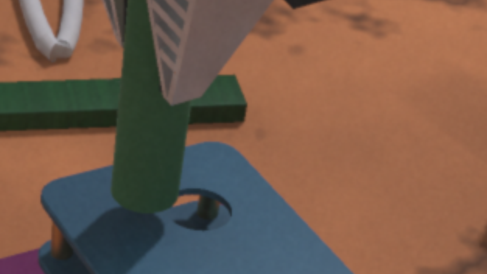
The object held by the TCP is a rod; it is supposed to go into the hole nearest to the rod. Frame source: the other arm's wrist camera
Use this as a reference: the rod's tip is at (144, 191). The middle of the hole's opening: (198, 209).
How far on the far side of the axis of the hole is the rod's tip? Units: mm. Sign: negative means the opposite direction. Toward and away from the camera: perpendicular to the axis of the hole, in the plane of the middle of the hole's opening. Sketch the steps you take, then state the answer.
Bottom at (144, 191), hole at (198, 209)
Gap along the axis ≈ 6.4 mm
Pushed straight in, it lands at (141, 216)
Its miss has a component of 14.5 px to the near side
Scale that way ≈ 2.99 px/mm
Offset = 14.5 / 2.99 = 4.8 mm
Final answer: -4.8
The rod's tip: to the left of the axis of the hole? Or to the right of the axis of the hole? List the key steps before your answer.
Bottom at (144, 191), hole at (198, 209)
Gap along the axis ≈ 6.4 mm
Pushed straight in, it lands at (141, 216)
Its miss has a component of 54.7 px left
Scale that way ≈ 4.84 px/mm
Offset = 54.7 / 4.84 = 11.3 mm
Final answer: Left
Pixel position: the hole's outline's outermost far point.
(200, 188)
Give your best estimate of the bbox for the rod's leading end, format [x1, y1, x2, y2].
[110, 171, 178, 213]
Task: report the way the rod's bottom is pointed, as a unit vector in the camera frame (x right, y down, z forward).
[-0.05, 0.72, 0.69]
